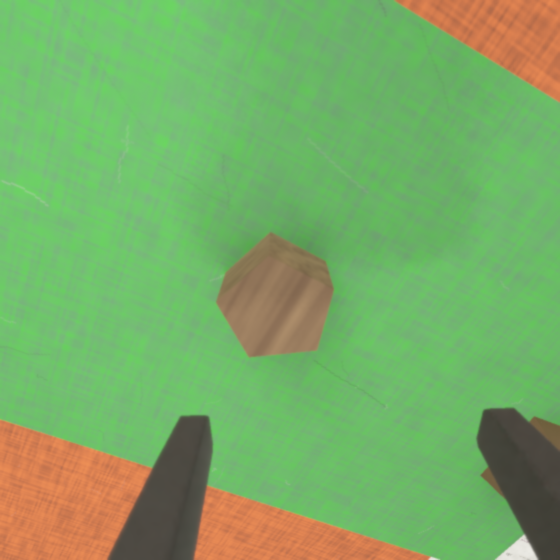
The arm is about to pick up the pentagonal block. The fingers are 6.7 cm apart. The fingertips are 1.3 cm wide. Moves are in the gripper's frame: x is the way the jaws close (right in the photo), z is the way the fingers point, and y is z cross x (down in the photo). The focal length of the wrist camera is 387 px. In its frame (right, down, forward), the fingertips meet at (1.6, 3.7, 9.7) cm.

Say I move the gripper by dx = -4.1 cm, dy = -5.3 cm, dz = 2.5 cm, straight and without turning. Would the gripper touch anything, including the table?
No

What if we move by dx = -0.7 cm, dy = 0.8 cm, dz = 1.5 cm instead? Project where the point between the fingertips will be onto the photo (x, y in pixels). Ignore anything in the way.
(312, 409)
